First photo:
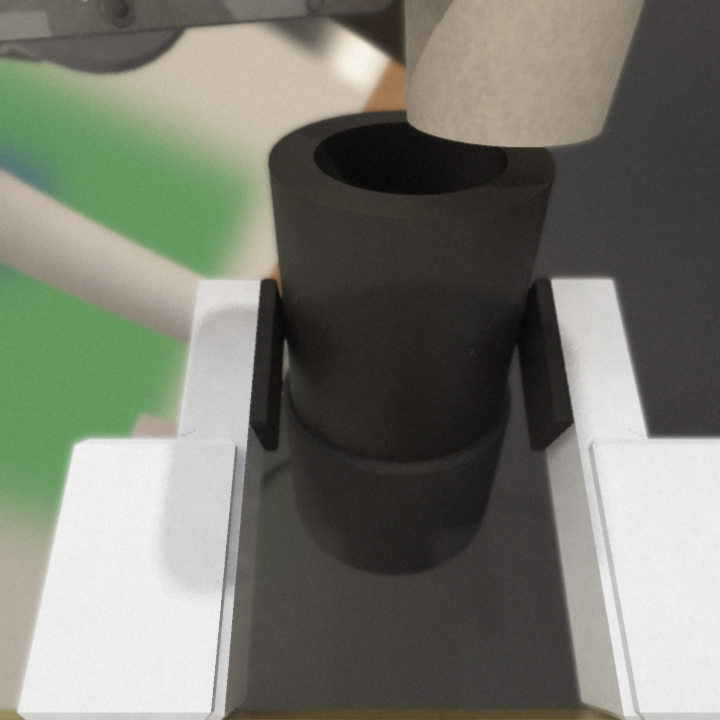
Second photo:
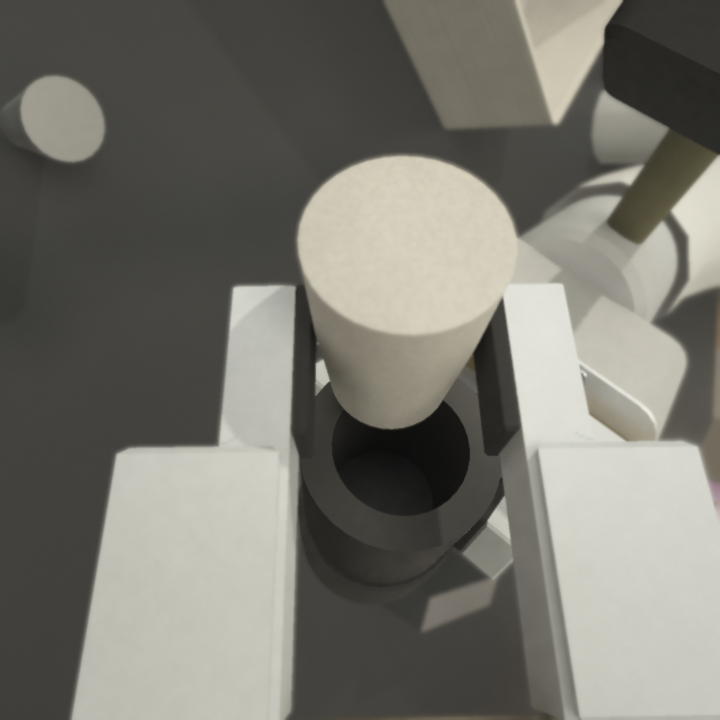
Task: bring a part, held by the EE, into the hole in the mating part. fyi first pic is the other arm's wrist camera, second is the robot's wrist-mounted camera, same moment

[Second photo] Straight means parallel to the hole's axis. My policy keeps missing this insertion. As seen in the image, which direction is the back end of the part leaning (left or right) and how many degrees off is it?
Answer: Left, 2 degrees
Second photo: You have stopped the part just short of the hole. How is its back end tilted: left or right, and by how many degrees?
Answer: Left, 2°
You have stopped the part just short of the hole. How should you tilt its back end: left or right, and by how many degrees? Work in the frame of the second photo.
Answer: Right, 2°
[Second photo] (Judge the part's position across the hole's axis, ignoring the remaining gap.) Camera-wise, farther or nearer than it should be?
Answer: Farther
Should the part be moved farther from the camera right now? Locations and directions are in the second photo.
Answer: No
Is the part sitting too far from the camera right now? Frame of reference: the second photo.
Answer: Yes
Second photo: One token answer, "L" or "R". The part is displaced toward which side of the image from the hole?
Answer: L
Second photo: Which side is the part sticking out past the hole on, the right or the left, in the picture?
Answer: left
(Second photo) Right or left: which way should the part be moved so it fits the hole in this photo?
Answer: right
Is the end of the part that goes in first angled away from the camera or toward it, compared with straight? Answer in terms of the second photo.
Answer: away
